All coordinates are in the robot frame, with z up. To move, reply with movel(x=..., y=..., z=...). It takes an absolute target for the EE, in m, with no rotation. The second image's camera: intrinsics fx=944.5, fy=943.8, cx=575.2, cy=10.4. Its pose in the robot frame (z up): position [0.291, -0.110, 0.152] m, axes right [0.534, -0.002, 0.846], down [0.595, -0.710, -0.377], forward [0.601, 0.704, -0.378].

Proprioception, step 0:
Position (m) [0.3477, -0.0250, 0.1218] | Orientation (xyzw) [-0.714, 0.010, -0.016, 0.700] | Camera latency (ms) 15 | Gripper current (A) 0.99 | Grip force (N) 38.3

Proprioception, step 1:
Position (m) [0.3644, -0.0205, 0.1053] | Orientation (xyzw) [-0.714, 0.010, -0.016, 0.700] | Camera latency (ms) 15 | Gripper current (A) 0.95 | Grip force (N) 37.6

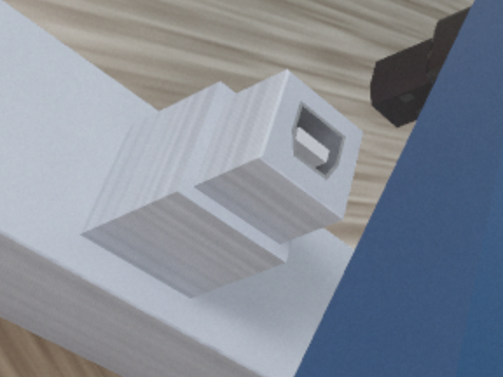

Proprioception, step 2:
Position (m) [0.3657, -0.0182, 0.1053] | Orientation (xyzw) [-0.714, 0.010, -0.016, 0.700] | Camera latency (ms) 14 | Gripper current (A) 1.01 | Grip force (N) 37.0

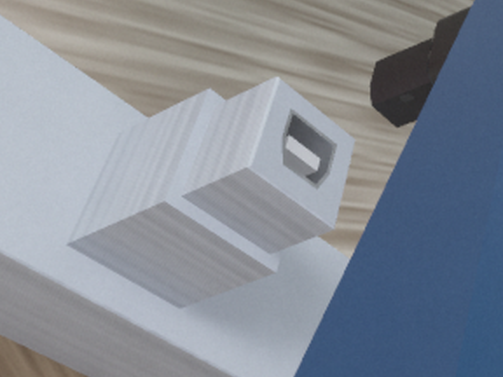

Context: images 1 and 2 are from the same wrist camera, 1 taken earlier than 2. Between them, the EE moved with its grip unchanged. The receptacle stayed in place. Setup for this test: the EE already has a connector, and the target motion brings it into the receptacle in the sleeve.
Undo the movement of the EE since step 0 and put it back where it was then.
movel(x=0.3477, y=-0.0250, z=0.1218)
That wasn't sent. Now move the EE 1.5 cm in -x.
movel(x=0.3507, y=-0.0182, z=0.1053)
